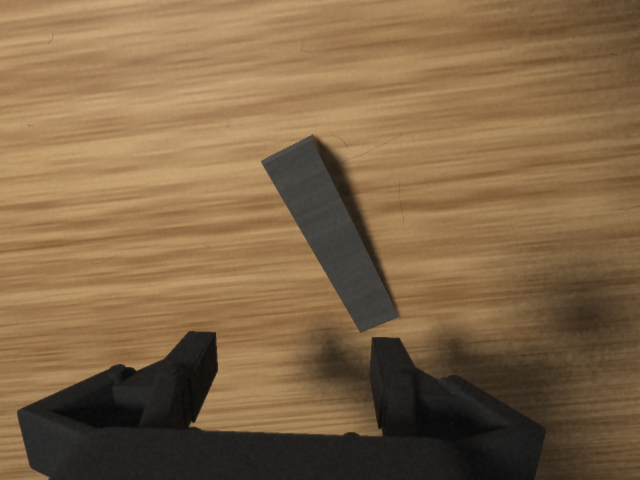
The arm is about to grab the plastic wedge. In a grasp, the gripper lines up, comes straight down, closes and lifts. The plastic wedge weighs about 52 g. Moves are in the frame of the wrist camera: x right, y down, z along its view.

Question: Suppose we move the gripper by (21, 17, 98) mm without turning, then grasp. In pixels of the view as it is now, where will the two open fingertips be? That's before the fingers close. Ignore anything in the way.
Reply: (292, 333) and (383, 335)

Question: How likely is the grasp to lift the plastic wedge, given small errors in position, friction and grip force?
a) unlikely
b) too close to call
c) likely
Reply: a
